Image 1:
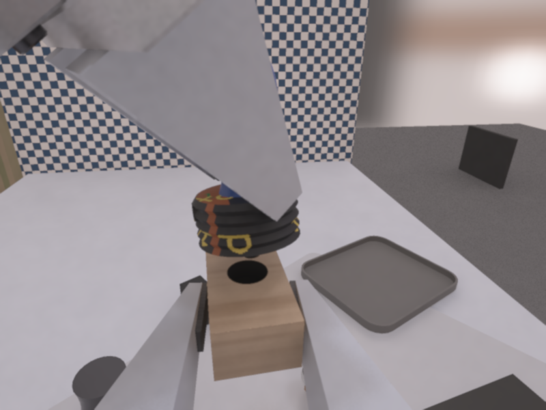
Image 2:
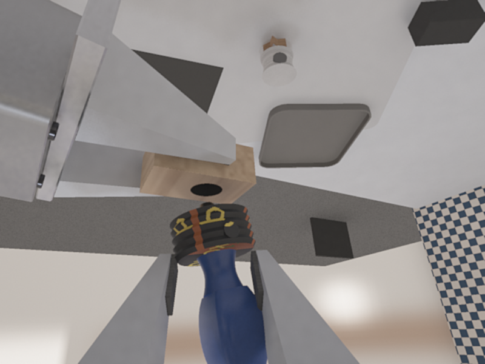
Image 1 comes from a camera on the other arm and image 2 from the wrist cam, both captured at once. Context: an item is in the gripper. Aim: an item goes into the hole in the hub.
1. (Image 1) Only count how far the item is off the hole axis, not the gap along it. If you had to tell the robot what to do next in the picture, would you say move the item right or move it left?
I'd say move it left.
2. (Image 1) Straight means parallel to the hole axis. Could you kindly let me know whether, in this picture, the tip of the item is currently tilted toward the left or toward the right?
The tip is tilted toward the right.
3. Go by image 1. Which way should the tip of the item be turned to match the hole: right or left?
Left
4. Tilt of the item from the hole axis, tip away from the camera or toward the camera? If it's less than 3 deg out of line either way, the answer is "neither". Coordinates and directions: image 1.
toward
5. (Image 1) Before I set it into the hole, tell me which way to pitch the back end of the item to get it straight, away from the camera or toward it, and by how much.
Toward the camera by 8°
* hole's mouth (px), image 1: (247, 271)
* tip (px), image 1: (252, 255)
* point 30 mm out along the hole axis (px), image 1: (245, 178)
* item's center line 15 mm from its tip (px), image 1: (246, 207)
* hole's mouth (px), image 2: (206, 190)
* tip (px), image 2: (206, 204)
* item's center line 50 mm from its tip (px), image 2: (234, 347)
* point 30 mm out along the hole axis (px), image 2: (207, 268)
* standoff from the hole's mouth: 5 mm
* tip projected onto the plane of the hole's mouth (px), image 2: (206, 191)
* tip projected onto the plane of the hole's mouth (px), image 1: (252, 269)
